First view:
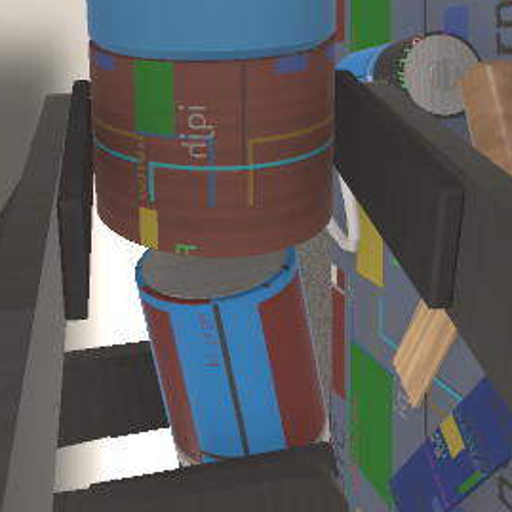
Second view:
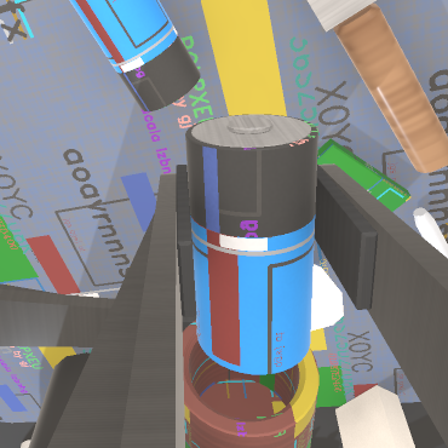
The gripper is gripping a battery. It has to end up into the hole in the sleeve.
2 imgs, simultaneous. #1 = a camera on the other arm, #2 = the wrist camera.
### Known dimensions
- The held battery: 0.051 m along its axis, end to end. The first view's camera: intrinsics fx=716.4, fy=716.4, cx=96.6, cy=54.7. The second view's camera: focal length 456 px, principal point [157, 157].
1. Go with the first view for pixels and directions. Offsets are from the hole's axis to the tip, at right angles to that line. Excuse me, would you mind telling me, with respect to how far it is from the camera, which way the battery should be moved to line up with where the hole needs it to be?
Nearer the camera

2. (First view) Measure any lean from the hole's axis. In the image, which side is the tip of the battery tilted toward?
Left

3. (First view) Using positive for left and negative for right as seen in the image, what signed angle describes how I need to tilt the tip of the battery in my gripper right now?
-10°
